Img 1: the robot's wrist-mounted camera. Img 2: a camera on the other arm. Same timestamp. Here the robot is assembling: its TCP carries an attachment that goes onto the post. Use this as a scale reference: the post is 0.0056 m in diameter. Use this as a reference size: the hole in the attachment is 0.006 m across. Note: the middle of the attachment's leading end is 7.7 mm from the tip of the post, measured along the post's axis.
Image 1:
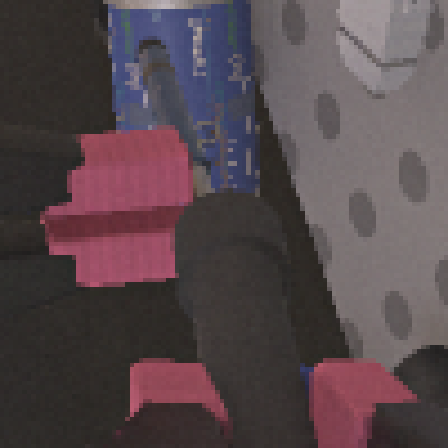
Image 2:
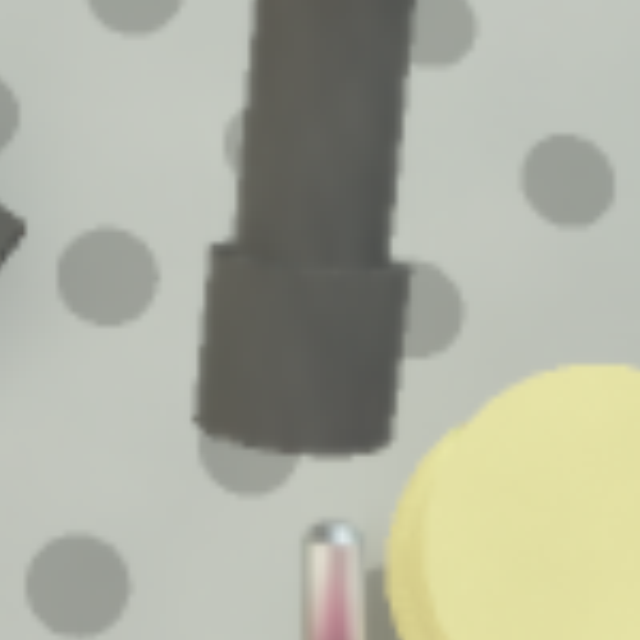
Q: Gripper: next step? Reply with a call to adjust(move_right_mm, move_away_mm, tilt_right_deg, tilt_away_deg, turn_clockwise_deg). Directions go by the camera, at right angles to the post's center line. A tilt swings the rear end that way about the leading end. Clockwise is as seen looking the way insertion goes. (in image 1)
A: adjust(-2.5, 2.8, 4, -5, 0)
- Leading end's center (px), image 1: (227, 238)
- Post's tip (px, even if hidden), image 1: (211, 240)
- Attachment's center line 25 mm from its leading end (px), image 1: (242, 321)
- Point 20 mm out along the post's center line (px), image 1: (227, 291)
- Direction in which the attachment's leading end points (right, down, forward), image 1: [0.03, -0.47, 0.88]
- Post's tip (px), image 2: (333, 523)
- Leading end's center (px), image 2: (292, 431)
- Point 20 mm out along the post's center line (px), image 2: (335, 290)
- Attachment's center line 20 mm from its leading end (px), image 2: (316, 199)
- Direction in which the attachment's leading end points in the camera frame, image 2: [-0.07, 0.96, 0.26]
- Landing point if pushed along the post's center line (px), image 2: (291, 519)
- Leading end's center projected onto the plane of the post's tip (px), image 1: (221, 220)
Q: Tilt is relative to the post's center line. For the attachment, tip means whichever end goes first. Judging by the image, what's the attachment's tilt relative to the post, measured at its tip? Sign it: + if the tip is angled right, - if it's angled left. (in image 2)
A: -6°
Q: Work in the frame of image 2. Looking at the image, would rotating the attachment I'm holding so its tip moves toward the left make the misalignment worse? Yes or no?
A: Yes
